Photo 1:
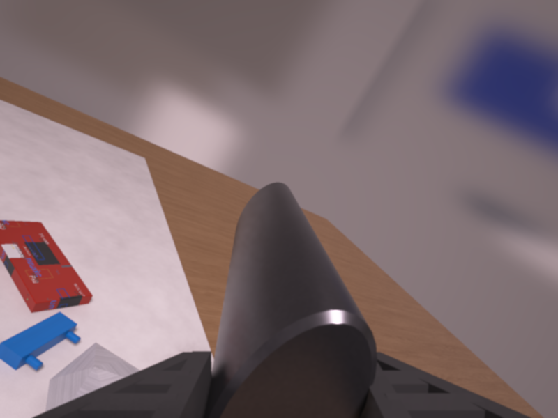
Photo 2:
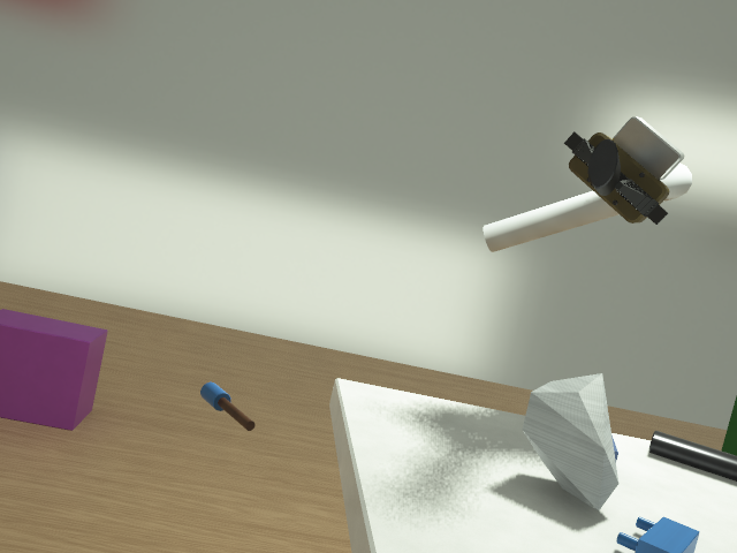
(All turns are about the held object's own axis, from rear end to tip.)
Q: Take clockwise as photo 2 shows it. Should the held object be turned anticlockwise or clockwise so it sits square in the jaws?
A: clockwise
